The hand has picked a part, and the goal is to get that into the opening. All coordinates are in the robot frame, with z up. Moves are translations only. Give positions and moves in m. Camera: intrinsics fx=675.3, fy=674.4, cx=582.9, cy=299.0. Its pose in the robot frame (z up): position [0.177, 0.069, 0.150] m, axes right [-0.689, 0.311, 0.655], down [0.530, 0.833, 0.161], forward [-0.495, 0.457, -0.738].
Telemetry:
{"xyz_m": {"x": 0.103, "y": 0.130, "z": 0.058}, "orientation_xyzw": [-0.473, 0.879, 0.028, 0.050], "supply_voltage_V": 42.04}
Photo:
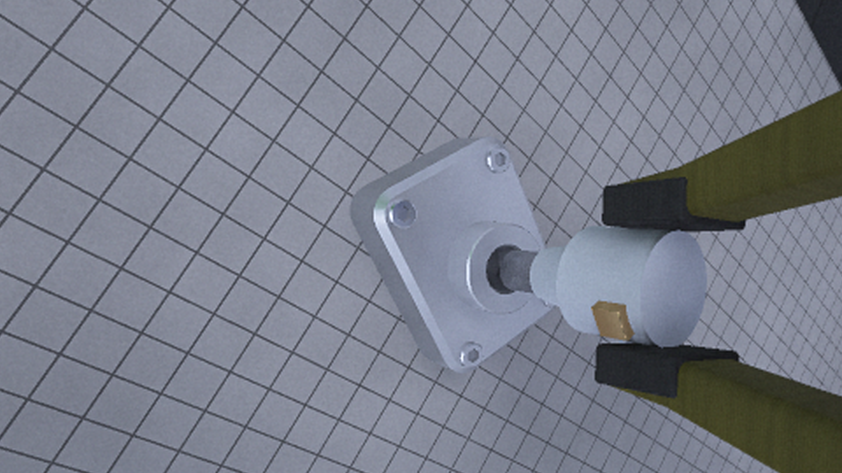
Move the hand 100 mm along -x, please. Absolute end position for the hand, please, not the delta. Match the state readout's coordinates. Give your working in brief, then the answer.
Now at {"x": 0.103, "y": 0.130, "z": 0.058}
Move by {"x": -0.100, "y": 0.000, "z": 0.000}
x: 0.103 - 0.100 = 0.003
y: 0.130 + 0.000 = 0.130
z: 0.058 + 0.000 = 0.058
Answer: {"x": 0.003, "y": 0.130, "z": 0.058}
